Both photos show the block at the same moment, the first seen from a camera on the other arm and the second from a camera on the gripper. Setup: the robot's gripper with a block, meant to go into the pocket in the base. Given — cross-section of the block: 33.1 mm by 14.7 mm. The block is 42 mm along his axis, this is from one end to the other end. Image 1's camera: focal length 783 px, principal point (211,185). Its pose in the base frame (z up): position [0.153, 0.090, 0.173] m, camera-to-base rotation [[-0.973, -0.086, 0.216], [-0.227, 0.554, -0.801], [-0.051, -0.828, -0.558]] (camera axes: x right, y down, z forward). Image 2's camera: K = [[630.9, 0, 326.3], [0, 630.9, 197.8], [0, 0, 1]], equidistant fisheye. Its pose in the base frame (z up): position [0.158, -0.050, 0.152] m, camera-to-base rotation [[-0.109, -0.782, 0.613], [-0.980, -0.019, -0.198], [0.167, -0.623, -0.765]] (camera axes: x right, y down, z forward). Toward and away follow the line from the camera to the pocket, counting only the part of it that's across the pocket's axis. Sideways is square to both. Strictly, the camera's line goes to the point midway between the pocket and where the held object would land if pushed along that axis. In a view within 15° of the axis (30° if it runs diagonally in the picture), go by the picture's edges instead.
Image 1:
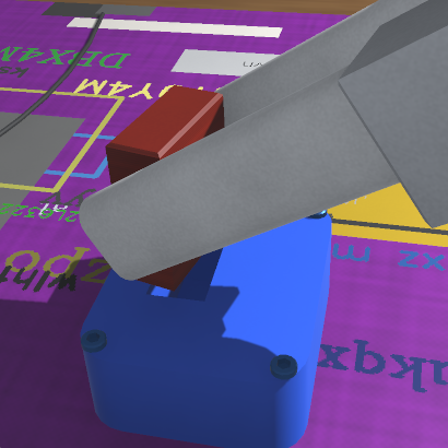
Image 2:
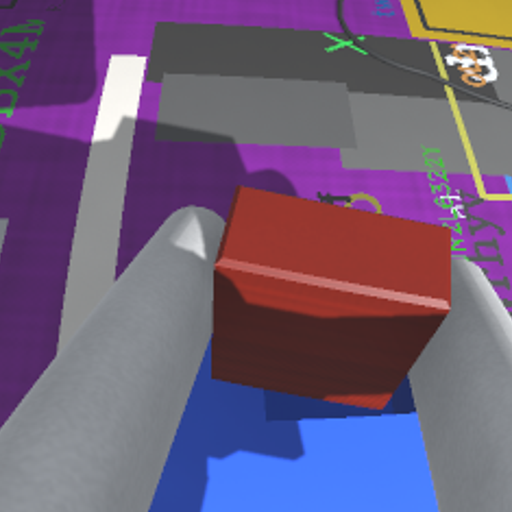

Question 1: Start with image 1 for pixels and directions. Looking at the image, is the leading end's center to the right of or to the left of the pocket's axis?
left

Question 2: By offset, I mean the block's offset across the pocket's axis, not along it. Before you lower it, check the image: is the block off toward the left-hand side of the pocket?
Yes

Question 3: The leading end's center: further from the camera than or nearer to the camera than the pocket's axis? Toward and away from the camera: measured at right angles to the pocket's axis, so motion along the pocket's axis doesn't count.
nearer

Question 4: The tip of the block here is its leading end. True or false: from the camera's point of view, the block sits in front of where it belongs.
True

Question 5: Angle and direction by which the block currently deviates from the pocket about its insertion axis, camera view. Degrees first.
13° clockwise

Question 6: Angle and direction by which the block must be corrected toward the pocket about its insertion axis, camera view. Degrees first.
13° counterclockwise
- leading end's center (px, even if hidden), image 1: (180,249)
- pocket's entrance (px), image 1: (190,257)
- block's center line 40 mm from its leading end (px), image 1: (167,122)
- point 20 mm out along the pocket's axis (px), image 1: (186,202)
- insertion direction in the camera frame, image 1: [0.05, 0.83, 0.56]
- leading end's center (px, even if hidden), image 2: (301,363)
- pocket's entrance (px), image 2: (344,381)
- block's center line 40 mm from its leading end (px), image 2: (338,248)
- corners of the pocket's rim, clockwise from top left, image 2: (260,348), (415,343), (428,411), (266,421)
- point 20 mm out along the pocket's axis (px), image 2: (365,341)
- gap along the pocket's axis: 12.0 mm
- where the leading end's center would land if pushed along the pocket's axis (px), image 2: (294,385)
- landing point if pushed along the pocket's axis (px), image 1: (183,282)

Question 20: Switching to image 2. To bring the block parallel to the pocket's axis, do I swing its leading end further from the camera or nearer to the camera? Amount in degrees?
0 deg

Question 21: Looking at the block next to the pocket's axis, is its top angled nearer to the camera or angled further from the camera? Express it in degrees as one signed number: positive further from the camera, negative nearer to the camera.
0
